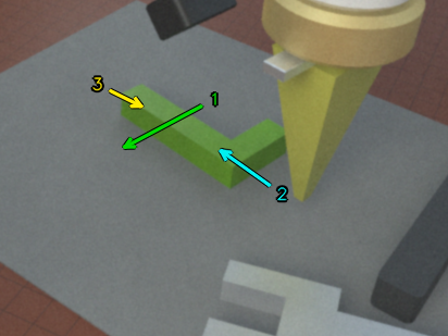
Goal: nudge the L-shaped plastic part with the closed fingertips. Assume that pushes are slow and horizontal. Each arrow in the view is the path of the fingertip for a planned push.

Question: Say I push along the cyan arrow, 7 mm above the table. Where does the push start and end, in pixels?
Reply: From (269, 185) to (221, 150)

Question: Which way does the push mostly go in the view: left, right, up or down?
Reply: left

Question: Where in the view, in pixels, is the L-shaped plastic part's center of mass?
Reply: (202, 136)

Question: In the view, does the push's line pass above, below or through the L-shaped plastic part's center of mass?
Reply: Through it

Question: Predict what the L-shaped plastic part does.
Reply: It slides along with almost no turn.
